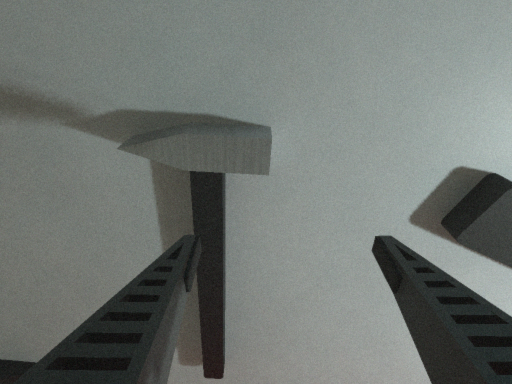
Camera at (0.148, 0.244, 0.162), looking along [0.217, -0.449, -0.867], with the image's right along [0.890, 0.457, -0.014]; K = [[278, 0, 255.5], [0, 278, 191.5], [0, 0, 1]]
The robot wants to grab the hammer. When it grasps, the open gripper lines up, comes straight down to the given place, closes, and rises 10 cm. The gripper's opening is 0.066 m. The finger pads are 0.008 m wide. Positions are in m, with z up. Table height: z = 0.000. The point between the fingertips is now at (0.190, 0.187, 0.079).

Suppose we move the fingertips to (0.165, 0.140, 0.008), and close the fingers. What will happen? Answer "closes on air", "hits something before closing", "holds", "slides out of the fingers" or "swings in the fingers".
holds

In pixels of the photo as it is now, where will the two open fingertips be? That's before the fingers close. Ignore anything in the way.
(159, 207) and (259, 207)
